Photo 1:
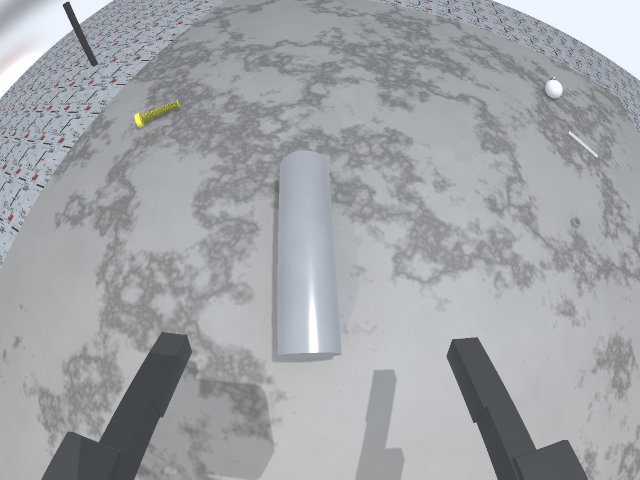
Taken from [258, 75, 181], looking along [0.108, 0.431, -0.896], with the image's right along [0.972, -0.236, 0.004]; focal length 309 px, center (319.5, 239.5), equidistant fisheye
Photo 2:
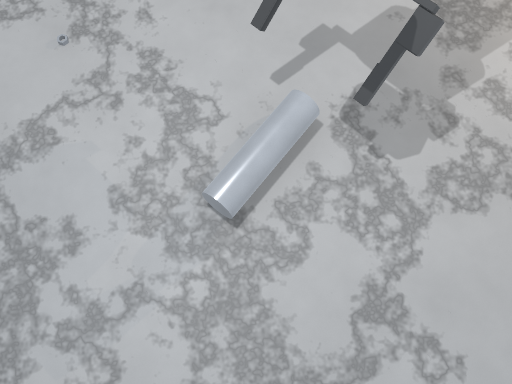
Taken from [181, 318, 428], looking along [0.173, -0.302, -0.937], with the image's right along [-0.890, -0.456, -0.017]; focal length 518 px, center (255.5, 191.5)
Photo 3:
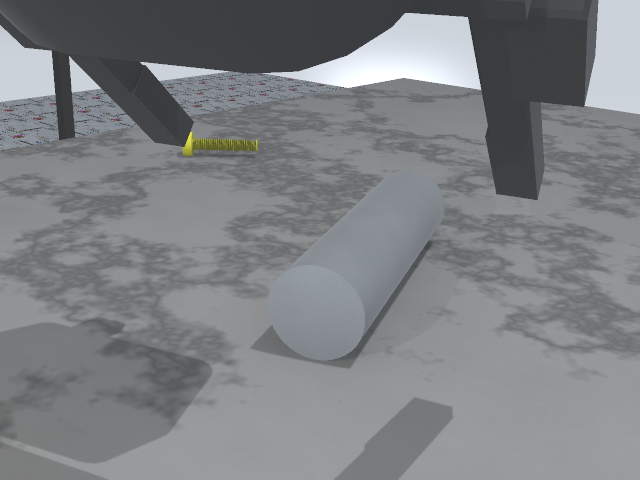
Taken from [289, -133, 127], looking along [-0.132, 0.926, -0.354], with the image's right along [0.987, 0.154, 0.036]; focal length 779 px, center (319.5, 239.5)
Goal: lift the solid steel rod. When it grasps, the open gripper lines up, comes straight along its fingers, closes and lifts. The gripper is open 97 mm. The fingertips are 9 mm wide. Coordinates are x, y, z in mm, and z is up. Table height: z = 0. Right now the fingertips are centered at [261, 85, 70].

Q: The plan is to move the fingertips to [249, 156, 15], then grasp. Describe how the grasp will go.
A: It's held firmly, and lifts cleanly.

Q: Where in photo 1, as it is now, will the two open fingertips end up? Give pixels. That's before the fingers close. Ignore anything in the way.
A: [196, 245] and [353, 248]
